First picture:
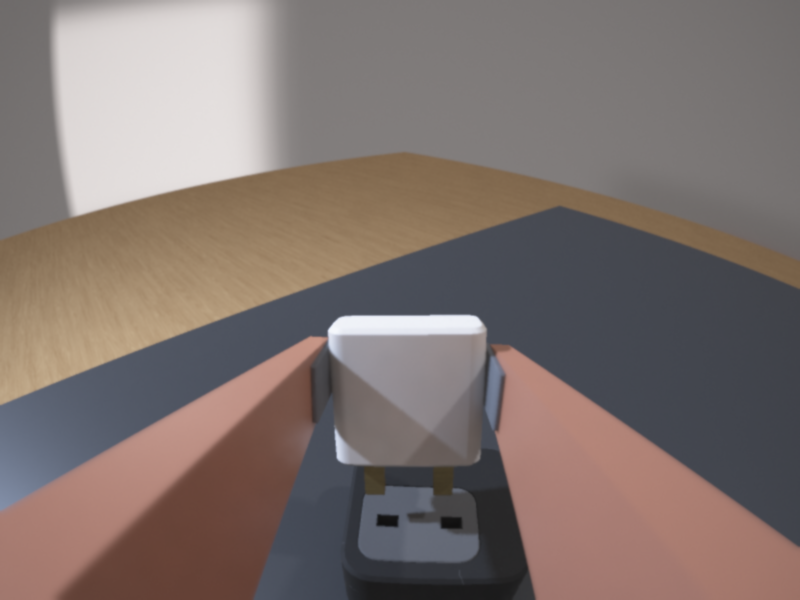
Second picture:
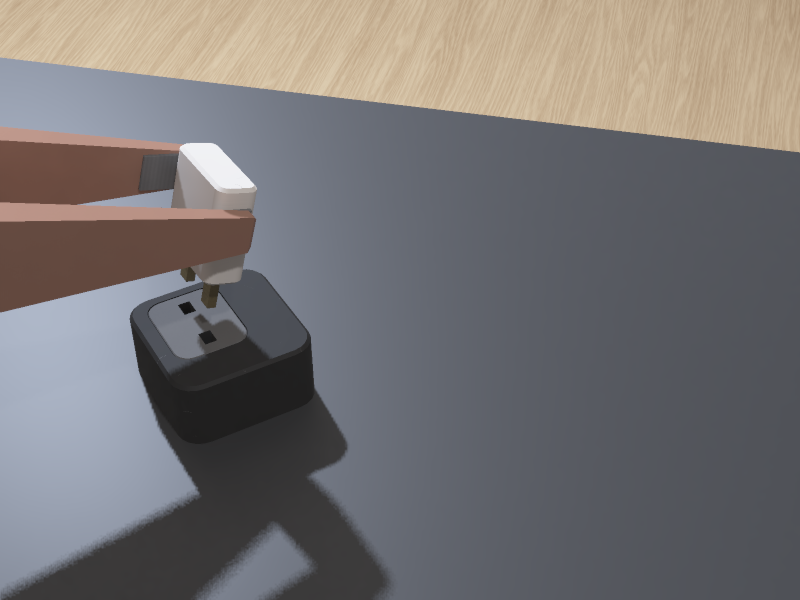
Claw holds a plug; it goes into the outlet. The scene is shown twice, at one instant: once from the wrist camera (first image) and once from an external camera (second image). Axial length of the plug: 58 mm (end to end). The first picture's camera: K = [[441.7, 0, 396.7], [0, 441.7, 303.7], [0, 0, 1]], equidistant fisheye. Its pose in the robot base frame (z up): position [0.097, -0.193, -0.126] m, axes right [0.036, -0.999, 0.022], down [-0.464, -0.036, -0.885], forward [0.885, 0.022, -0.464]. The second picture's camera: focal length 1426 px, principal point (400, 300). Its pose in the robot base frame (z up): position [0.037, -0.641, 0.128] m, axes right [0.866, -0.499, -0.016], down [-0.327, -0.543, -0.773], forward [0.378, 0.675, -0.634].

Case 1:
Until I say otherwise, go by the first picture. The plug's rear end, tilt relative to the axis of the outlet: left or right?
Left

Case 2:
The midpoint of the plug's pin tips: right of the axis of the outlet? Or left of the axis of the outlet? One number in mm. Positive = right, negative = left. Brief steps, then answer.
Bottom at (409, 493), outlet at (419, 522)
Gap along the axis ≈ 12.3 mm
Pushed straight in, it lands at (407, 513)
Its miss has a component of 12.7 px left
Scale that way ≈ 2.89 px/mm
Offset = 12.7 / 2.89 = 4.4 mm
=> -4.4

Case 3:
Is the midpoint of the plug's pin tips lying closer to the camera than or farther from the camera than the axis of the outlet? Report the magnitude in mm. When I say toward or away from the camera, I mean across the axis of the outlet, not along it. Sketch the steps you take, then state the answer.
The first picture: bottom at (409, 493), outlet at (419, 522)
The second picture: bottom at (197, 291), outlet at (197, 322)
Let g be the gap along the axis, d the offset away from the first picture's camera, and s the offset to the right in the first picture
s ≈ -4.4 mm
In the first picture it looks 9.5 mm out along the axis: 0.56 g + 0.83 d + 0.02 s = 9.5
In the second picture it looks 1.9 mm across the axis (right is positive): 0.96 d + 0.26 s = 1.9
Solving: g = 12.4 mm, d = 3.2 mm
=> 3.2 mm farther

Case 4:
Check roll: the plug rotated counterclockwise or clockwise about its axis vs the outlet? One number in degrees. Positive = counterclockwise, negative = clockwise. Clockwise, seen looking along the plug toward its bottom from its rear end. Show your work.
Across its bottom, its midline runs from (366, 492) to (452, 492)
Matched to the outlet, that would run from (366, 492) to (452, 492)
So it's rolled about 0°
=> 0

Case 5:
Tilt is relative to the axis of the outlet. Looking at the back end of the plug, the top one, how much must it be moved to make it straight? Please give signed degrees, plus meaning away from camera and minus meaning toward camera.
-16°

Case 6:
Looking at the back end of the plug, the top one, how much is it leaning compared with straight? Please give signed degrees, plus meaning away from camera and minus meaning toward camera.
+16°
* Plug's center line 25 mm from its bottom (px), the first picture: (408, 427)
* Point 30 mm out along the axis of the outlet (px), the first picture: (425, 466)
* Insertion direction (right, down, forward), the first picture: [-0.02, 0.89, 0.46]
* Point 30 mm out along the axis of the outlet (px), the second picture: (189, 265)
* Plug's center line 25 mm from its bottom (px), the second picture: (206, 238)
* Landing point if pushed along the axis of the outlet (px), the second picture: (200, 314)

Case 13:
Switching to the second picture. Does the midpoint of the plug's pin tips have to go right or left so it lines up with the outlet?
Left

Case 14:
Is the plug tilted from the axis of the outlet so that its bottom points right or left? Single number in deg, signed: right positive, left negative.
-15

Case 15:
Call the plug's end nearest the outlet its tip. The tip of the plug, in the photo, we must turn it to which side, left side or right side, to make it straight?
right
